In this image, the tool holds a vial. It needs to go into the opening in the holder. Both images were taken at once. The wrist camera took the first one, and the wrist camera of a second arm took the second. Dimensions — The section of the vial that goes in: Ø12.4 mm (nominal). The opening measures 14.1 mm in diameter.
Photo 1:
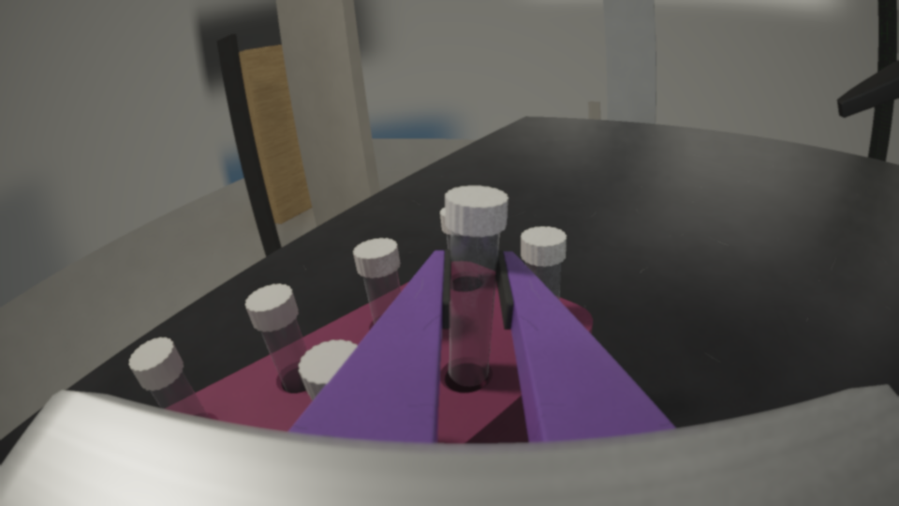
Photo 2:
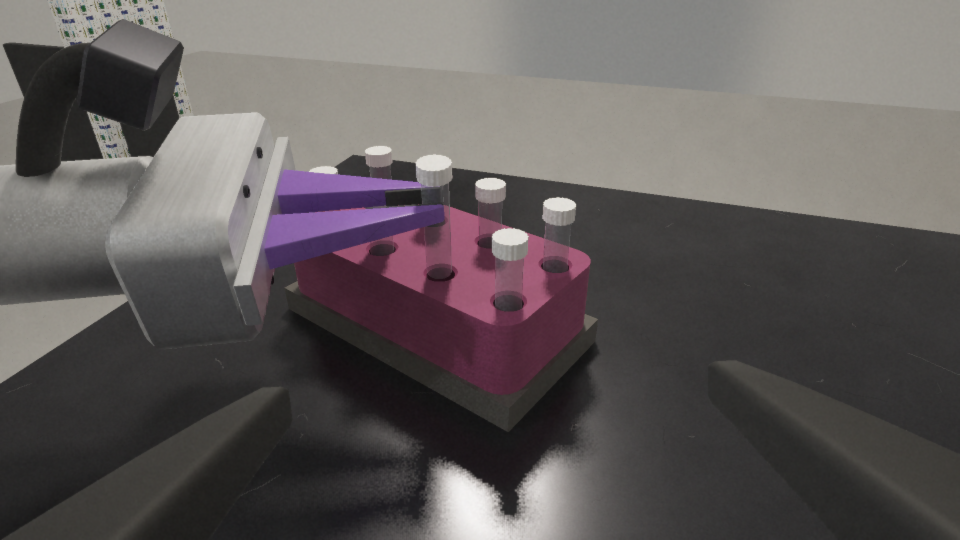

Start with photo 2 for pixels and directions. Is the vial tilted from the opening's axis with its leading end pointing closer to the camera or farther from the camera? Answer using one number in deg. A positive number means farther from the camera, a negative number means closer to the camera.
6
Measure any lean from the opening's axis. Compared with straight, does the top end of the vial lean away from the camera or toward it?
toward
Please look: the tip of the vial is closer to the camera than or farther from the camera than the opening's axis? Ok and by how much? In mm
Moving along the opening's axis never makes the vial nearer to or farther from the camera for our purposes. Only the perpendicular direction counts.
0.9 mm closer
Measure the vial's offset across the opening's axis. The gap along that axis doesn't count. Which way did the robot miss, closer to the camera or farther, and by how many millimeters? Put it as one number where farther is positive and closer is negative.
-0.9 mm
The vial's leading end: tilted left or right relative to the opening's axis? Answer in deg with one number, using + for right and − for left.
0
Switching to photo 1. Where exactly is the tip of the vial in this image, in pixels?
(468, 373)
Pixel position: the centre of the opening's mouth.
(466, 374)
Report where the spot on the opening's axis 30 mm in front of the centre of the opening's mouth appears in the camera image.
(458, 297)
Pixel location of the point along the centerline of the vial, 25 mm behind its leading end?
(471, 310)
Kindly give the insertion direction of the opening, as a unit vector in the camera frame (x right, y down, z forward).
[0.10, 0.89, 0.44]
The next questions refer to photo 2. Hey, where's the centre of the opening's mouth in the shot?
(440, 272)
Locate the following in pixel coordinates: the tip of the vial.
(439, 272)
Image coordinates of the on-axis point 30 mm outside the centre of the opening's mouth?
(438, 217)
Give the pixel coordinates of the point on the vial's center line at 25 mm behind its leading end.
(437, 229)
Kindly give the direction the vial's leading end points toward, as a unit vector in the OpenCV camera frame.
[0.00, 0.79, 0.61]
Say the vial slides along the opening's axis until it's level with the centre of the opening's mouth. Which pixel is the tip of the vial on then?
(439, 273)
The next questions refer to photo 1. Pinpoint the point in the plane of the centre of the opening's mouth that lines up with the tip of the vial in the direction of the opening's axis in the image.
(468, 375)
